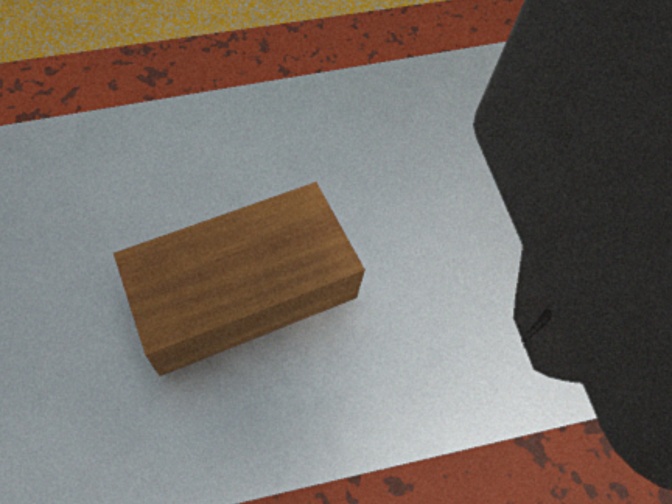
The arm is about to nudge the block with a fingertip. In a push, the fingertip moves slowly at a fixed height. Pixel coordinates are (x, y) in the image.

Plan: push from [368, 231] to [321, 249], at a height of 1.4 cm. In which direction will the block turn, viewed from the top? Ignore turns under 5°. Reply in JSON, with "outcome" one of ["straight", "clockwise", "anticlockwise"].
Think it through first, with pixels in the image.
In the image, it goes mostly left.
The center of mass is at [240, 276].
The push's line passes through the center of mass.
Pushing left, through the center of mass, slides it with almost no turn.
Answer: {"outcome": "straight"}
